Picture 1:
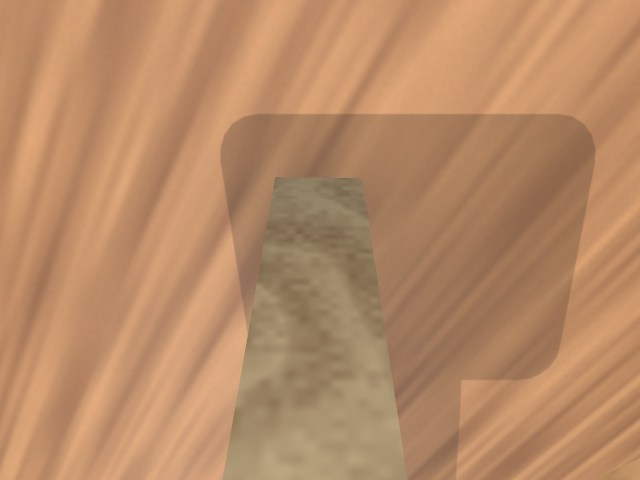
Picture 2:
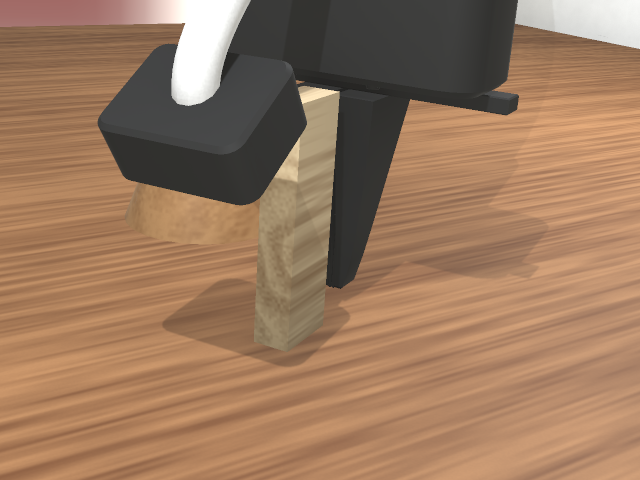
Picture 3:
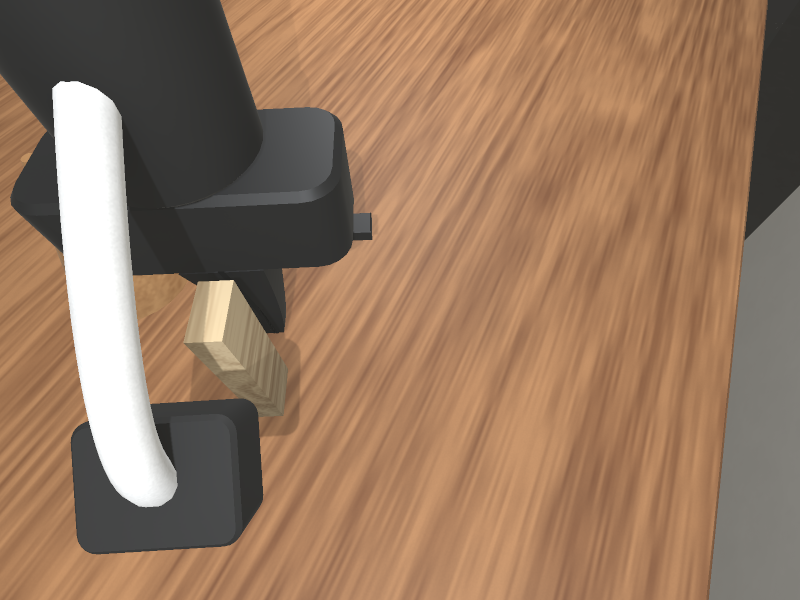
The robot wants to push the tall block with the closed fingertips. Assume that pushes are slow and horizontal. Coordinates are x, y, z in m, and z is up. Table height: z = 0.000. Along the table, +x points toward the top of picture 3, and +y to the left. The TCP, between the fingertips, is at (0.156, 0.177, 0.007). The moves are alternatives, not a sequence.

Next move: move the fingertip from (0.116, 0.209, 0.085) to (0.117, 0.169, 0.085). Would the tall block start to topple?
Yes.

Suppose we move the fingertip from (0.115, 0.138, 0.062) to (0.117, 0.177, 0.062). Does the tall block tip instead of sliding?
Yes
